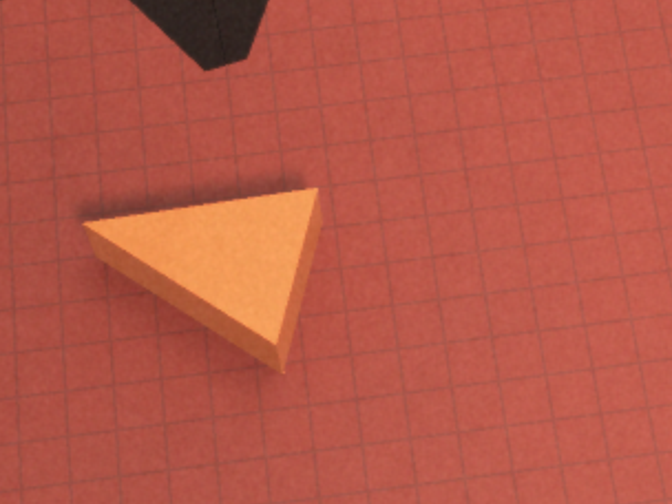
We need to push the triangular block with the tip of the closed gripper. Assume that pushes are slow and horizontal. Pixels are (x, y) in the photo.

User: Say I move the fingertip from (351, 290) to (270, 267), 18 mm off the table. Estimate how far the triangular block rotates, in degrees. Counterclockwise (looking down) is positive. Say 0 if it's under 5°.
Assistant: 0
